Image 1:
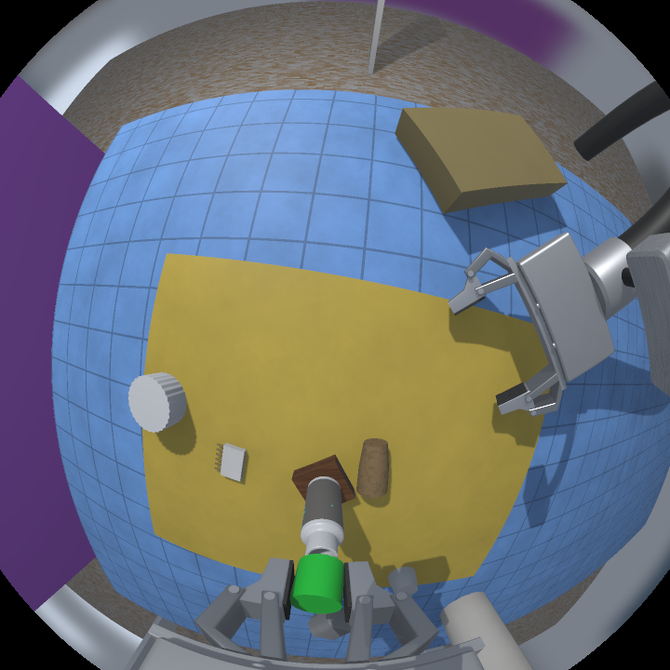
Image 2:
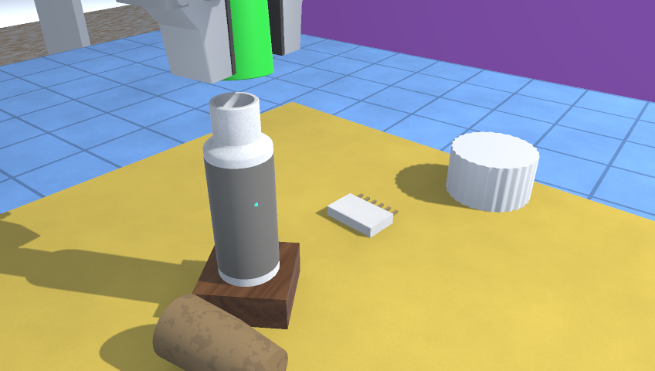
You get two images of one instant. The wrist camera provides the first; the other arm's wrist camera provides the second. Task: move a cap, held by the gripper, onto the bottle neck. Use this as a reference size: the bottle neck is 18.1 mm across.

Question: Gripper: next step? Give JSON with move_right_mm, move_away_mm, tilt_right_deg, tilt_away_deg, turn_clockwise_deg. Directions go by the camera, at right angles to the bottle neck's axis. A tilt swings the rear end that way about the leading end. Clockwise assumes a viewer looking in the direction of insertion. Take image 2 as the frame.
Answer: {"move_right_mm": -2.9, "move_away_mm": 2.9, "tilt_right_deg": 2, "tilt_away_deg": -9, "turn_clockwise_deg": 0}
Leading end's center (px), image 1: (321, 565)
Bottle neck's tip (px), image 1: (321, 556)
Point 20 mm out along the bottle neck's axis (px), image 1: (320, 582)
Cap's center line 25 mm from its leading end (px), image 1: (315, 604)
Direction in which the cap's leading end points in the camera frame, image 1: [0.08, -0.08, 0.99]
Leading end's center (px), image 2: (239, 74)
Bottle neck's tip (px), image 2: (234, 100)
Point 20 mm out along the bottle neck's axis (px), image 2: (228, 44)
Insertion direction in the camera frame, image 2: [0.00, 0.87, 0.50]
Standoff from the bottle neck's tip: 10.3 mm
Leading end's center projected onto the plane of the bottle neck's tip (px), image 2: (242, 102)
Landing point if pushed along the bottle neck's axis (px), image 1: (322, 552)
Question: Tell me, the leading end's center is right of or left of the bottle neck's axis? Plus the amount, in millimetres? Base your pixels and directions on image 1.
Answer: Right, 0.2 mm
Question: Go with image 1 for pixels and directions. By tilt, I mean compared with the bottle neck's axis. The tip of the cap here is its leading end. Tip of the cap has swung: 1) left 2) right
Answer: 2
